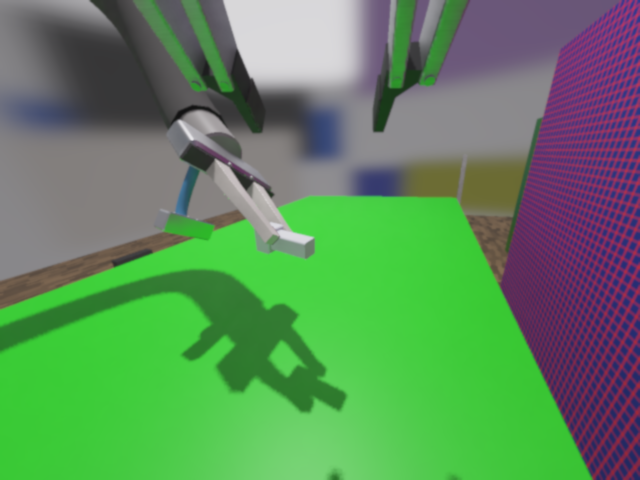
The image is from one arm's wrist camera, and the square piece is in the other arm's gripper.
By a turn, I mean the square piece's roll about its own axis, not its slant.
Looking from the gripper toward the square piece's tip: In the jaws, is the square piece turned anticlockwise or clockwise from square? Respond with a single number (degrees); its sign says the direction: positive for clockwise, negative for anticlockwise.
31
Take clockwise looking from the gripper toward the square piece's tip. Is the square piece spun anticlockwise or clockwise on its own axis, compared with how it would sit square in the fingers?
clockwise
